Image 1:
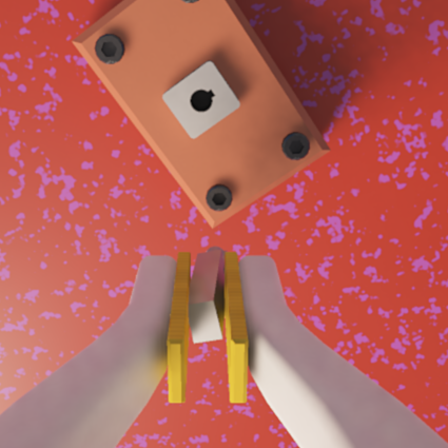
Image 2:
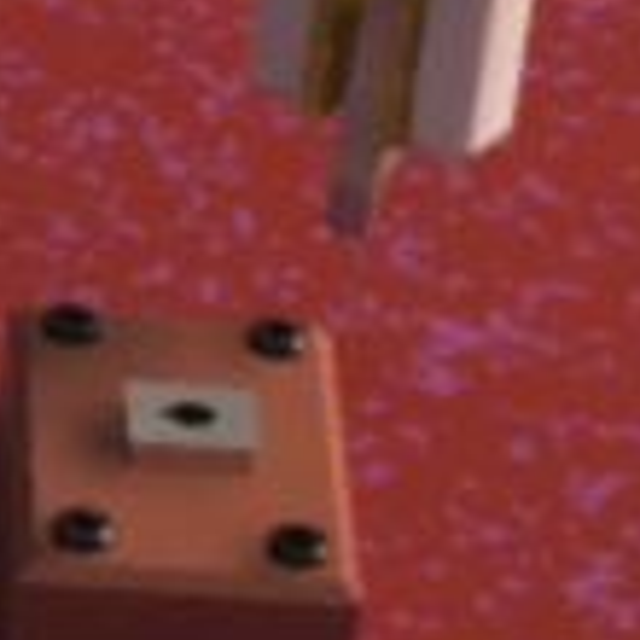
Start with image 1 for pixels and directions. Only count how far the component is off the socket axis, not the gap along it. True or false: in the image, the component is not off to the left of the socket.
True

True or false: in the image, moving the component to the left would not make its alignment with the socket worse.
True

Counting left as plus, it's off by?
-2.6 mm

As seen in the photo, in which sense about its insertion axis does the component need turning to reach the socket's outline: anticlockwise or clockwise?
anticlockwise

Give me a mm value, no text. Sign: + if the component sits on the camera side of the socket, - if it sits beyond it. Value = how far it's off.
-29.6

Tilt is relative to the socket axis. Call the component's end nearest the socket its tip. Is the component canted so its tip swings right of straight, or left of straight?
Right
